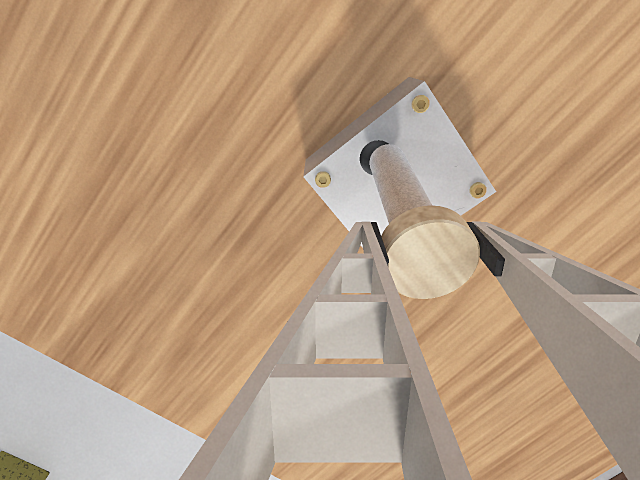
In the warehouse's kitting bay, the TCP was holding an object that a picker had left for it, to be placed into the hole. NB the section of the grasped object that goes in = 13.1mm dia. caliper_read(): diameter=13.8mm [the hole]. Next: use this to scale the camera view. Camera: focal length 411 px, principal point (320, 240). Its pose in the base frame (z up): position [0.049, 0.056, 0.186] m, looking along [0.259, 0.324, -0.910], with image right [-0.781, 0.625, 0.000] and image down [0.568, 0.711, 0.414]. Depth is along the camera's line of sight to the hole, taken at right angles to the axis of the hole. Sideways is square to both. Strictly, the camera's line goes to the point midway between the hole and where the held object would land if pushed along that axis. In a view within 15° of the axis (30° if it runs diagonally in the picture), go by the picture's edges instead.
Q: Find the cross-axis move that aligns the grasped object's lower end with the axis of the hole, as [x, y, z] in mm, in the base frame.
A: [2.6, -0.9, 0.0]

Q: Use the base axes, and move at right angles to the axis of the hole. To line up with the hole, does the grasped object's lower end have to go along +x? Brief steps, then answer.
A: Move right ≈ -2.6 mm, along [-0.99, 0.10, 0.00]
Move to the far side ≈ -0.6 mm, along [0.10, 0.99, 0.00]
x: -2.6 × -0.99 + -0.6 × 0.1 = 2.5 mm
=> Yes

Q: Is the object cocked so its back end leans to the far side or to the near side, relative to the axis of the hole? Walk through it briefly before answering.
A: Tip at (386, 159)
50 mm back along its center line: (417, 230)
If it were straight, that would be at (415, 205)
The difference has a component of 23.4 px to the far side
At about 3.45 px/mm, that's 23.4 / 3.45 = 6.8 mm
Its back end leans asin(6.8 / 50) = 8° that way, so its tip points to the near side
=> Far side
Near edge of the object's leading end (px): (380, 149)
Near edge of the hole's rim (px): (368, 143)
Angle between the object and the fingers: 8°
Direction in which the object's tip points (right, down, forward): [-0.03, -0.54, 0.84]
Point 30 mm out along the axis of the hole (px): (389, 180)
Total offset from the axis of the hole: 2.7 mm
